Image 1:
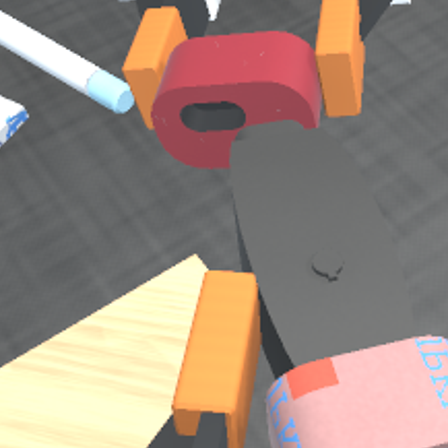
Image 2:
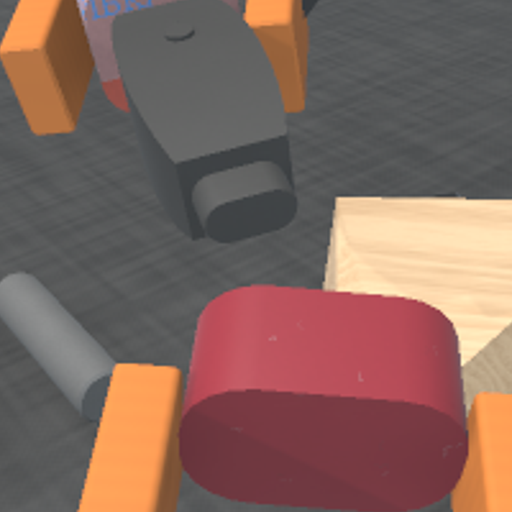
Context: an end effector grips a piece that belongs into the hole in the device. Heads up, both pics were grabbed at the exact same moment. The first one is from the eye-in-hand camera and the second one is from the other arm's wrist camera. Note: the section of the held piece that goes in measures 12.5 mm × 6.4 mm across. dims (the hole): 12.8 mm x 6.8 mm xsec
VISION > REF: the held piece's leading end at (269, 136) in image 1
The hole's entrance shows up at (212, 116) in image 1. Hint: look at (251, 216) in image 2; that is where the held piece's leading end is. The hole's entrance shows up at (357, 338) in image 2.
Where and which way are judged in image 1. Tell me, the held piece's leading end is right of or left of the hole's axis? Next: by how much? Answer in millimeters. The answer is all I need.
right, 10.5 mm
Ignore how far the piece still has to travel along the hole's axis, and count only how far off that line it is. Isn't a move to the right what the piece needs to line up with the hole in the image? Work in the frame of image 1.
No
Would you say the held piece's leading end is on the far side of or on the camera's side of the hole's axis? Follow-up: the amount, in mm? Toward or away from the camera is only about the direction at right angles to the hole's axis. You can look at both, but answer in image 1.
camera's side, 11.0 mm
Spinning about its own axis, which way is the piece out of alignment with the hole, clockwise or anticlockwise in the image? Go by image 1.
It's out clockwise.
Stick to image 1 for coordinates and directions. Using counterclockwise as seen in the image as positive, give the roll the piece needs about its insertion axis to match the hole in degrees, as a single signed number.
10
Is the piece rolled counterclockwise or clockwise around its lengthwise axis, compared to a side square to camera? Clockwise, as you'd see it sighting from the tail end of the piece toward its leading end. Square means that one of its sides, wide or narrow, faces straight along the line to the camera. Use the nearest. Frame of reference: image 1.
clockwise
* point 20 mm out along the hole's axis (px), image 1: (193, 190)
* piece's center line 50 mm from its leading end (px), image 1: (354, 381)
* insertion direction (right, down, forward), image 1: [0.05, -0.78, 0.62]
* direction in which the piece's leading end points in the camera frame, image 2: [0.30, 0.67, -0.68]
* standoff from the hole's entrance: 14.0 mm
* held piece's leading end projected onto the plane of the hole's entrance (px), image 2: (241, 291)
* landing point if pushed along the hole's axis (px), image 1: (278, 86)
